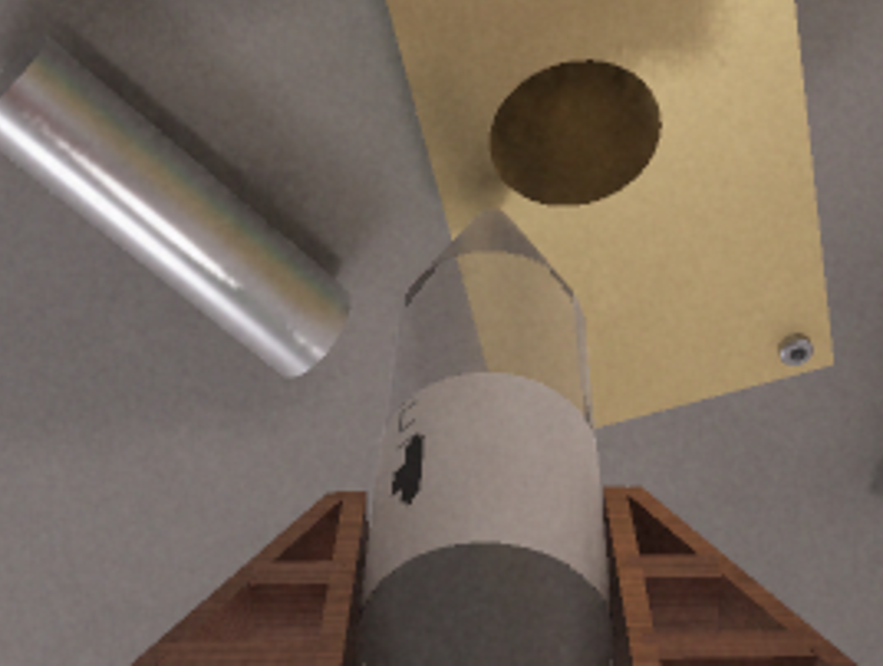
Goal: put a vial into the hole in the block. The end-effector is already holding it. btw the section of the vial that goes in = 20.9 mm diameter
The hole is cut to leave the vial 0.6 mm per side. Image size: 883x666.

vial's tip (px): x=492, y=226
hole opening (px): x=576, y=135
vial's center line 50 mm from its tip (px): x=486, y=585
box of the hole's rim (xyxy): [489, 60, 661, 206]
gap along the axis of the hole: 3.7 mm
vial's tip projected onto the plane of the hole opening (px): x=488, y=207
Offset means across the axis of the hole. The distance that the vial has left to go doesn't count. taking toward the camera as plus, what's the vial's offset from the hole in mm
-7.2 mm
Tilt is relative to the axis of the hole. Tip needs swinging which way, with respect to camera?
Toward the camera.
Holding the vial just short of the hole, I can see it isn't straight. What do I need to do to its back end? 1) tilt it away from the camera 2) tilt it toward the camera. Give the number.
1
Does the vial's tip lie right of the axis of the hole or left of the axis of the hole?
left
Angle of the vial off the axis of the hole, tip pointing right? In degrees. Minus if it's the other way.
7
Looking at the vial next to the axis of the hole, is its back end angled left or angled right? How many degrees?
left, 7 degrees
